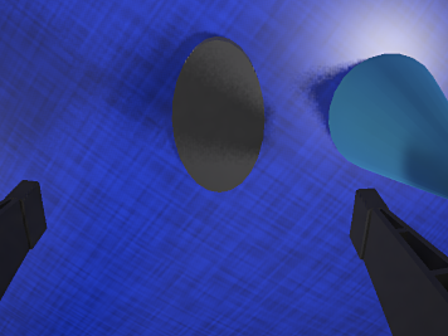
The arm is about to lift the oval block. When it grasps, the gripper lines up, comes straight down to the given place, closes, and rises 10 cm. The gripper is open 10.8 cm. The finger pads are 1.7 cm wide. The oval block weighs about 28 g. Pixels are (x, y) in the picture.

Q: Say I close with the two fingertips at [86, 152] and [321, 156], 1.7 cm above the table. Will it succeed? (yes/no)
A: no
